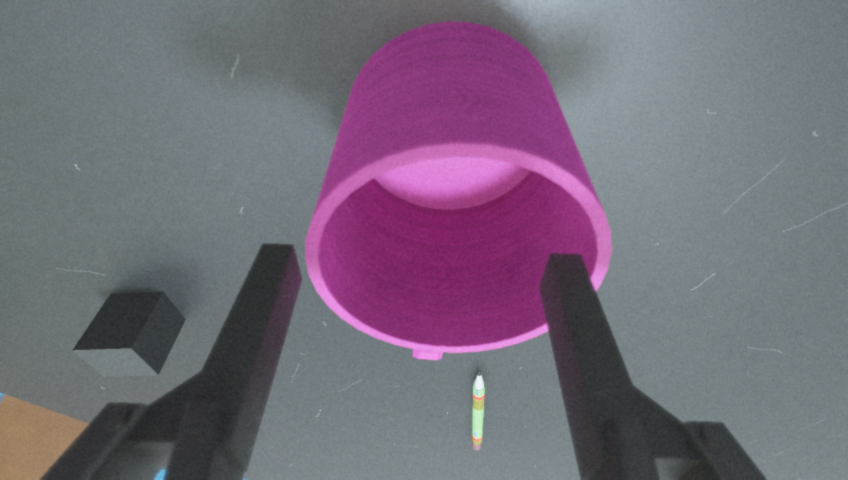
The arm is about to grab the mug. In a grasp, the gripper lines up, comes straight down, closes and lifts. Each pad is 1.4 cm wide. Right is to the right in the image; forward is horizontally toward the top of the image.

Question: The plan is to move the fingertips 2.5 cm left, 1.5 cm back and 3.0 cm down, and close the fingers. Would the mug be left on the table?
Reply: No

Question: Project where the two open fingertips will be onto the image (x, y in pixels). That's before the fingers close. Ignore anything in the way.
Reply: [255, 228] and [447, 235]

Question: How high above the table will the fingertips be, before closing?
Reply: 5.1 cm
